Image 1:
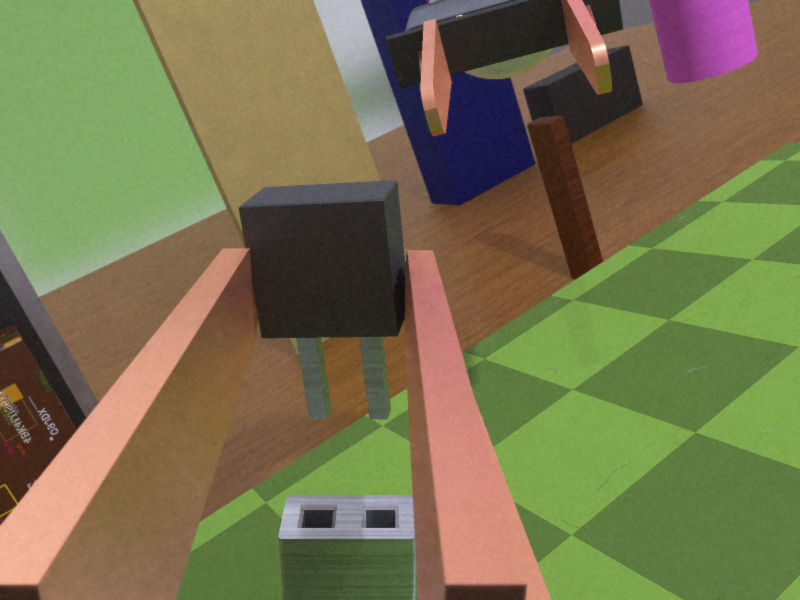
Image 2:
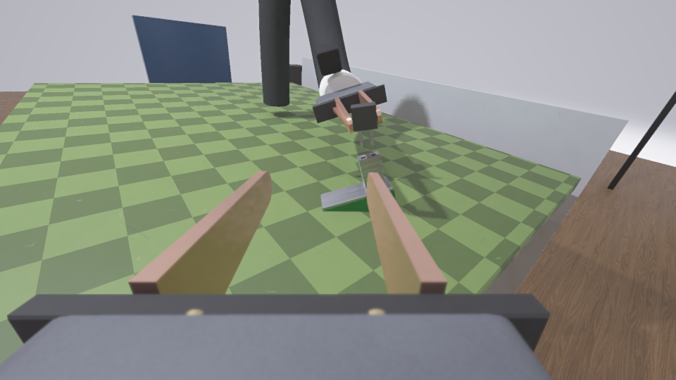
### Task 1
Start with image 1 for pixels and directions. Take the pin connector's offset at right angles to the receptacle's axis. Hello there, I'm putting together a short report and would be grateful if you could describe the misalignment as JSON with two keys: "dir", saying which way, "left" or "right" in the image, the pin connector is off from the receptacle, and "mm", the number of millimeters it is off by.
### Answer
{"dir": "right", "mm": 0.6}
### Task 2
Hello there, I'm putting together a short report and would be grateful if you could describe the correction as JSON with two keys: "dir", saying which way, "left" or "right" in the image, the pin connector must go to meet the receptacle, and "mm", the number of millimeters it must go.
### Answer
{"dir": "left", "mm": 0.6}
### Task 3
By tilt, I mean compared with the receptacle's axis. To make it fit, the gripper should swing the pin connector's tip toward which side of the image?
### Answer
Left
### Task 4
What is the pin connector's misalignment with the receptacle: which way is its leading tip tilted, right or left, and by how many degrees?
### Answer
Right, 6 degrees
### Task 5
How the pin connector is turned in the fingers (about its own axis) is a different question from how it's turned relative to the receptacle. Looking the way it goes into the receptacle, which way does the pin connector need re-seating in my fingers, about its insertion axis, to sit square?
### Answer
Counterclockwise
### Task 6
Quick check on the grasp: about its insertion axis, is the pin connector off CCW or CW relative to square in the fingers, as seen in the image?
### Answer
CW
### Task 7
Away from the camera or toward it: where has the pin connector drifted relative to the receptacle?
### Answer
Away from it
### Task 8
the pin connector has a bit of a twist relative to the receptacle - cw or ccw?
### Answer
cw
